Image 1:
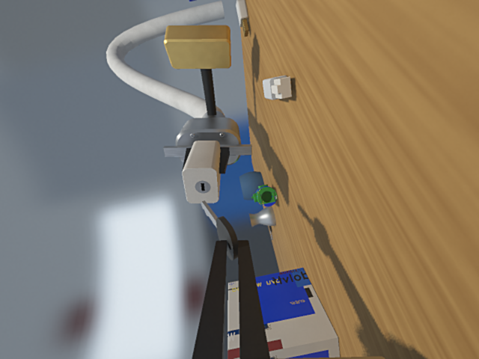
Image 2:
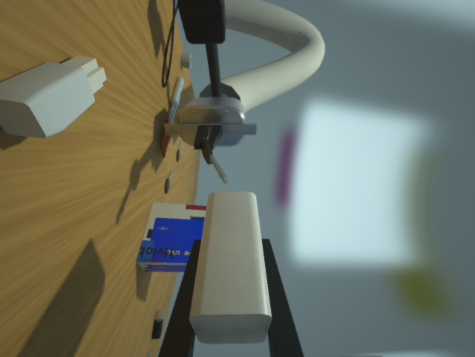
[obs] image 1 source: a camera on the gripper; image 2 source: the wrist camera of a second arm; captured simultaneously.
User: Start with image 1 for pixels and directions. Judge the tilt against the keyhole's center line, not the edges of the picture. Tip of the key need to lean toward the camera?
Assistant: Yes

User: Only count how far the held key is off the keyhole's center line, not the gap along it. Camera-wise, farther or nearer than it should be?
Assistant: Nearer

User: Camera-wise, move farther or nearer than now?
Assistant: Farther

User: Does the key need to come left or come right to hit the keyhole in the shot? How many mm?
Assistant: Left, 2.2 mm

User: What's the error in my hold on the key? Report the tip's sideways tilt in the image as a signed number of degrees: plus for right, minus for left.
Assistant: -24°
